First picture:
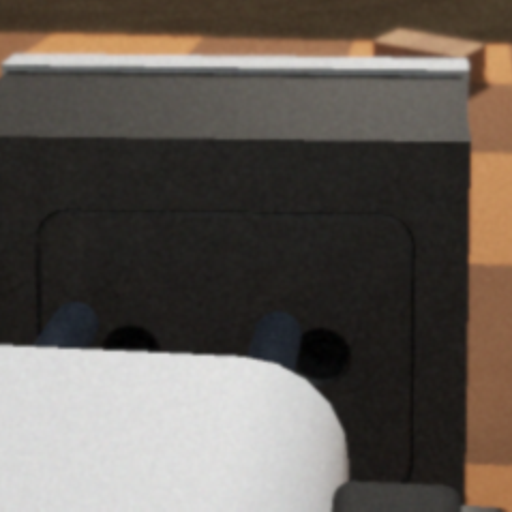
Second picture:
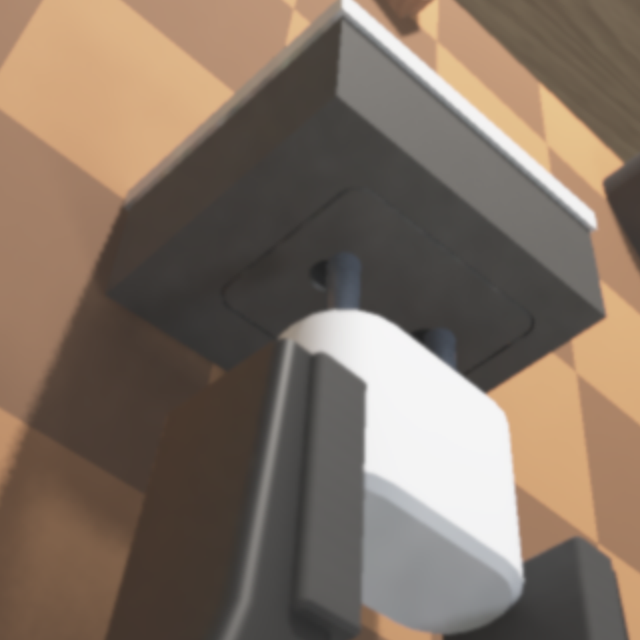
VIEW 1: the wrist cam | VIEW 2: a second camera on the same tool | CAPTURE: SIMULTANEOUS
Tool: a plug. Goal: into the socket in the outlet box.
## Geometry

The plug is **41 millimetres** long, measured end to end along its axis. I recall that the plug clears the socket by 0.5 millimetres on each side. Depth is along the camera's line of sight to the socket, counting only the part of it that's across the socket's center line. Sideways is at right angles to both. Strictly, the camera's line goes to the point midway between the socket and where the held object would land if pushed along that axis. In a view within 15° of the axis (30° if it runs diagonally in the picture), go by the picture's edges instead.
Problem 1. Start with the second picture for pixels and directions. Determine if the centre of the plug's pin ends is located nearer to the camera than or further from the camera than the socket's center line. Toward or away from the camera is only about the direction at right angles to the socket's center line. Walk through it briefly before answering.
The second picture: leading end at [392, 300], socket at [378, 310]
The first picture: leading end at [178, 325], socket at [225, 355]
Let g be the gap along the axis, d the offset away from the second picture's camera, and s the offset to the right in the second picture
s ≈ 1.9 mm
In the second picture it looks -1.4 mm out along the axis: 0.7 g + 0.72 d - 0.01 s = -1.4
In the first picture it looks -5.1 mm across the axis (right is positive): 0.88 d + 0.47 s = -5.1
Solving: g = 5.0 mm, d = -6.8 mm
Answer: nearer

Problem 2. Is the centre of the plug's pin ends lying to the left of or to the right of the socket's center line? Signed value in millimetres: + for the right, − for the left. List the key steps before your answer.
Leading end at [392, 300], socket at [378, 310]
Gap along the axis ≈ 5.0 mm
Pushed straight in, it lands at [393, 275]
Its miss has a component of 13.7 px to the right
Scale that way ≈ 7.06 px/mm
Offset = 13.7 / 7.06 = 1.9 mm
Answer: +1.9

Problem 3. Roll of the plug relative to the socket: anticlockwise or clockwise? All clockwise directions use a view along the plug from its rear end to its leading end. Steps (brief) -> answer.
Across its leading end, its midline runs from [381, 308] to [404, 293]
Matched to the socket, that would run from [382, 308] to [403, 292]
So it's rolled about 2° clockwise
Answer: clockwise
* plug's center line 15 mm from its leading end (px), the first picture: [130, 436]
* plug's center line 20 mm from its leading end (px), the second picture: [392, 413]
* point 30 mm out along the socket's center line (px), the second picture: [375, 480]
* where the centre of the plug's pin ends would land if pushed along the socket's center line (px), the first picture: [190, 296]
